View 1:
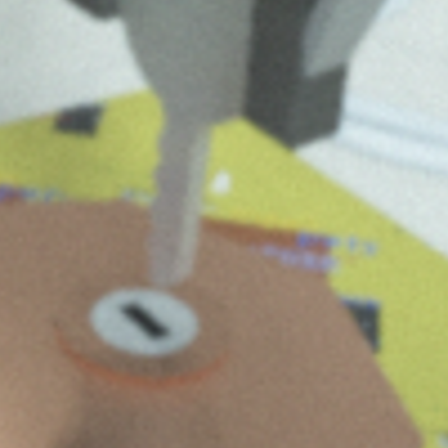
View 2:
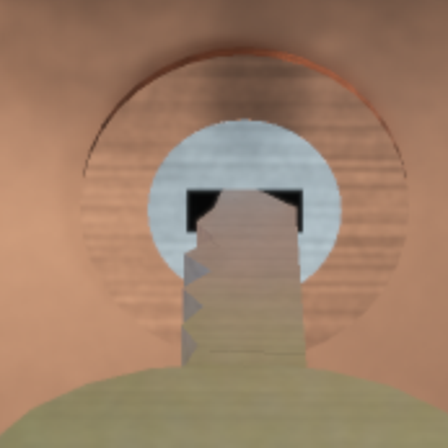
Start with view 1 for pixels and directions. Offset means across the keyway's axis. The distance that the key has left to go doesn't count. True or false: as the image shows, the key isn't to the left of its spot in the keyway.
True

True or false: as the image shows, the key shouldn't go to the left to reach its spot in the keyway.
False

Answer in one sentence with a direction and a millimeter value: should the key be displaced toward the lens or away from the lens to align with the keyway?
It should be displaced 1.9 mm toward the lens.

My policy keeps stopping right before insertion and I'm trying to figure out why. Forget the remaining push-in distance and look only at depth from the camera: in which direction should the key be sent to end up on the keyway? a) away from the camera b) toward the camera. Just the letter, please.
b

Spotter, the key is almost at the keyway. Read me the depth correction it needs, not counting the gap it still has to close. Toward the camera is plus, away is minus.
+1.9 mm
